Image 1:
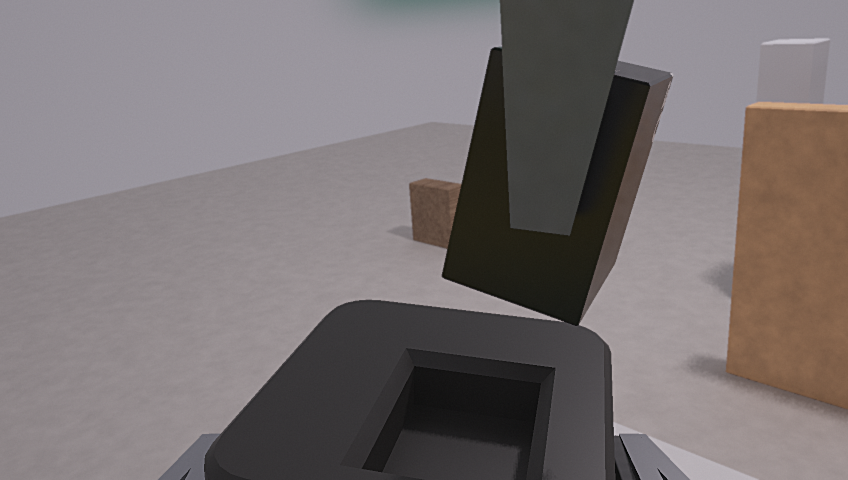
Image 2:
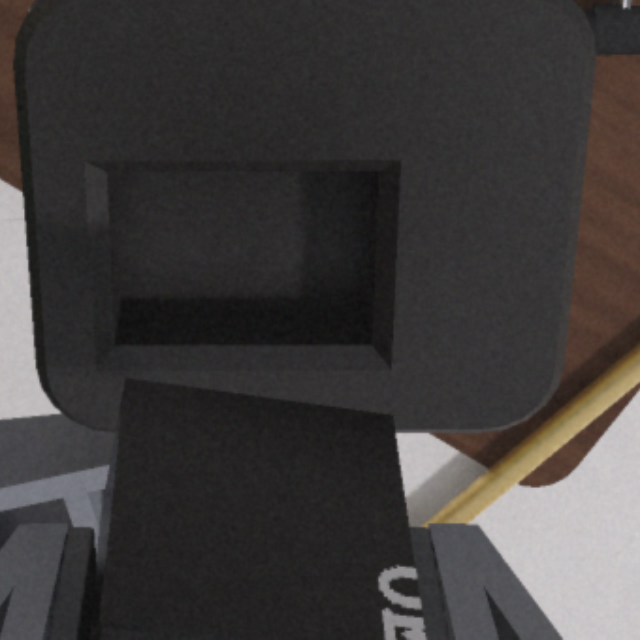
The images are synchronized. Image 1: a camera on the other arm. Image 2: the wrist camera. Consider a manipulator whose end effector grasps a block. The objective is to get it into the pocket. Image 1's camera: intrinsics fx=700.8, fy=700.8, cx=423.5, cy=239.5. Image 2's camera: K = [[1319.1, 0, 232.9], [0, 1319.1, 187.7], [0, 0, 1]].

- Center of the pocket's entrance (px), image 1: [461, 410]
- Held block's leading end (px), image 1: [535, 271]
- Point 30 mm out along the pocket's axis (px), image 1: [471, 179]
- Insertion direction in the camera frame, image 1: [-0.02, 0.95, 0.32]
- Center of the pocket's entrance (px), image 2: [243, 269]
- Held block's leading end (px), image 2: [243, 461]
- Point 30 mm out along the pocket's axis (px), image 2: [242, 451]
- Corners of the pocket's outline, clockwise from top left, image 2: [104, 179], [380, 178], [373, 354], [113, 354]
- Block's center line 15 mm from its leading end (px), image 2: [244, 607]
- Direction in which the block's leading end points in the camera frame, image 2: [0.00, -0.54, 0.84]
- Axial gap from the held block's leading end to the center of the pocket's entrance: 19.7 mm
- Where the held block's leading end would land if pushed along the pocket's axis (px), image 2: [243, 343]
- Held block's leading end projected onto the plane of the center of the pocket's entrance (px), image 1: [523, 419]
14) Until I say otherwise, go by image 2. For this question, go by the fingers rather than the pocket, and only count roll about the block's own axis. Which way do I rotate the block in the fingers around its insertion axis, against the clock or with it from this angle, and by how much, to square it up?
Against the clock, 11°
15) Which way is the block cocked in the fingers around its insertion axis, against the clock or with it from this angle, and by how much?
With the clock, 11°
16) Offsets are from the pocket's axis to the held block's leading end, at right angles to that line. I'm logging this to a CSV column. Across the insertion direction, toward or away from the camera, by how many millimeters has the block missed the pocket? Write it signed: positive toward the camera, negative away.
-7.9
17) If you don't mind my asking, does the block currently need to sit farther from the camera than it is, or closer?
closer
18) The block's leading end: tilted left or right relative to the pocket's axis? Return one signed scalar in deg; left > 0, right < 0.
0
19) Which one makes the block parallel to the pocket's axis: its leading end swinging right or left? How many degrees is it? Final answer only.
0°
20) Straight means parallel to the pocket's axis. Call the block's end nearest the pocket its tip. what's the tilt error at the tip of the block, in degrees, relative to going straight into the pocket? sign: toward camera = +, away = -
+10°
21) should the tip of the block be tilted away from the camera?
yes
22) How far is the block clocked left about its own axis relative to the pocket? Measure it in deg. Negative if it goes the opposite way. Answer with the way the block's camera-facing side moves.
-11
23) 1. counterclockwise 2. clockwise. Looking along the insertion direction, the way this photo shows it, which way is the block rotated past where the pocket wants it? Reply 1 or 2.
2
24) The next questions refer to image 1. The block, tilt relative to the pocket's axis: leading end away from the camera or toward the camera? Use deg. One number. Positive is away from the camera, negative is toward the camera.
1
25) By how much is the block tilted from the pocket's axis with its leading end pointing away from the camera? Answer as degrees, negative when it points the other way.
1
